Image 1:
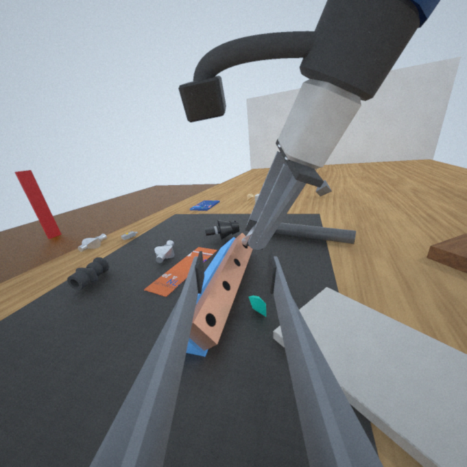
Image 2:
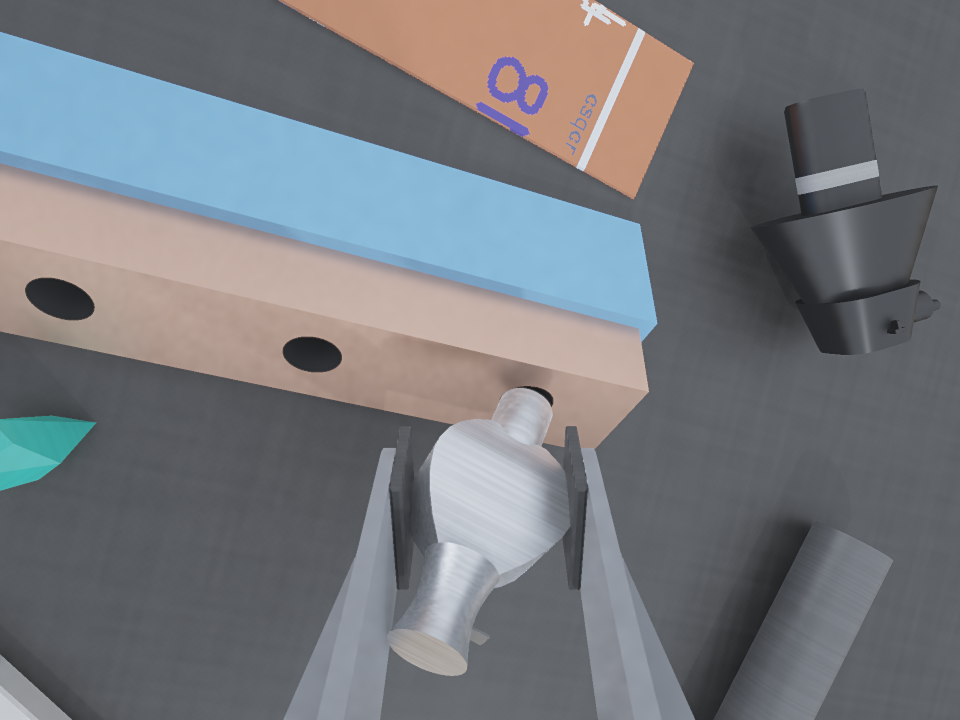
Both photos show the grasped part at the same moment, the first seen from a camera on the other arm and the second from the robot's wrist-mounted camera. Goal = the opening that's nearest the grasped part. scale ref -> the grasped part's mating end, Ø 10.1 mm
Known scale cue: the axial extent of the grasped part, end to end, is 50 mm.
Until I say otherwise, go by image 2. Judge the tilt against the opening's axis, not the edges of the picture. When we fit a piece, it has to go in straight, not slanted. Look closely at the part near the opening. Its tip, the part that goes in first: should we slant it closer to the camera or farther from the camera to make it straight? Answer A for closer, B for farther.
A

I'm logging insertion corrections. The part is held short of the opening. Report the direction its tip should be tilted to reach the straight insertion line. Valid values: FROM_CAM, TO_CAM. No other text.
TO_CAM

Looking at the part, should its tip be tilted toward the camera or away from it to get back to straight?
toward

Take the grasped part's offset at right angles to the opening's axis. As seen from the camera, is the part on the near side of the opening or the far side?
near

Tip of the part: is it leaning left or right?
Right.

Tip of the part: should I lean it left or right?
Left.

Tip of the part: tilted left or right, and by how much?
Right by 18.4°
